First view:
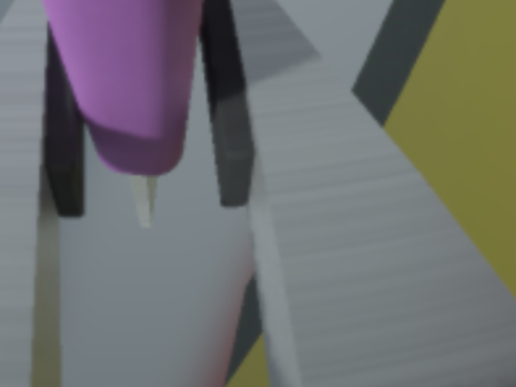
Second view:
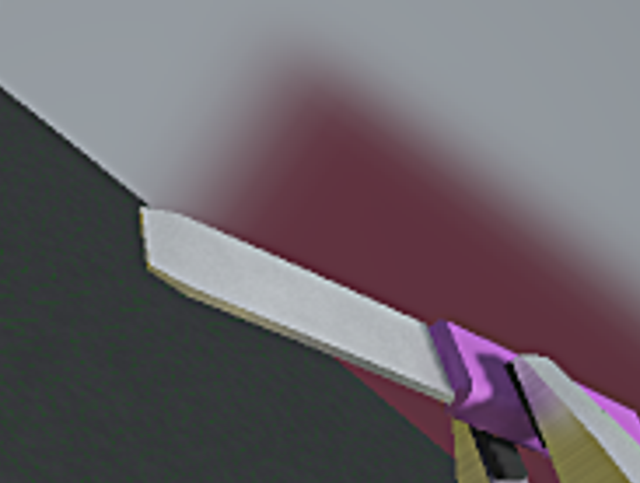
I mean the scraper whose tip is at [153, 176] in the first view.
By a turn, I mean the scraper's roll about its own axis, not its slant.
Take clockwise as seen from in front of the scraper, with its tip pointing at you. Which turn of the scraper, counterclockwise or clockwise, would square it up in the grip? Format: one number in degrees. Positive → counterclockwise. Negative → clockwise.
-10.3
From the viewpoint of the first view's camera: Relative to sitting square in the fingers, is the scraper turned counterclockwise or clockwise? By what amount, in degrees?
clockwise, 10.3°
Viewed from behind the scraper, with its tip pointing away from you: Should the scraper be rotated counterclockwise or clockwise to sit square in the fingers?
counterclockwise
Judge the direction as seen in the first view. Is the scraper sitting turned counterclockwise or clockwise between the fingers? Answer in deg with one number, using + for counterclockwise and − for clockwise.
-10.3
